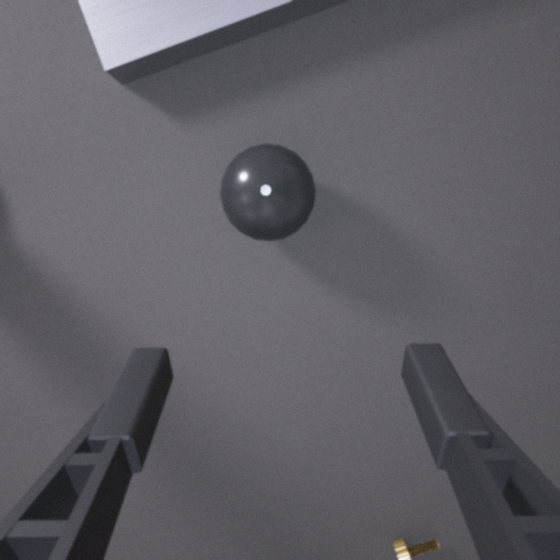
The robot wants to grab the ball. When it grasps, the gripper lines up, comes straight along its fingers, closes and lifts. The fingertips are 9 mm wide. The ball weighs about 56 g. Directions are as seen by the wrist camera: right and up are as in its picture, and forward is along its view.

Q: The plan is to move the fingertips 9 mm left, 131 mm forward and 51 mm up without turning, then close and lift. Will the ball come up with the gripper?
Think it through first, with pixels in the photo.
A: Open fingertips: [216, 232] and [319, 230]
Their height above the table: 30 mm
Way in: clear.
The fingers overlap it by 14 mm from their tips.
They meet a corner or a slope.
That's too steep for friction to hold.
Answer: No.

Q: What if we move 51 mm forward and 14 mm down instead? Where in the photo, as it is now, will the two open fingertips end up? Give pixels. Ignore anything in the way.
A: [206, 370] and [362, 367]

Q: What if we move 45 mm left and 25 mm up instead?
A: [5, 270] and [235, 266]
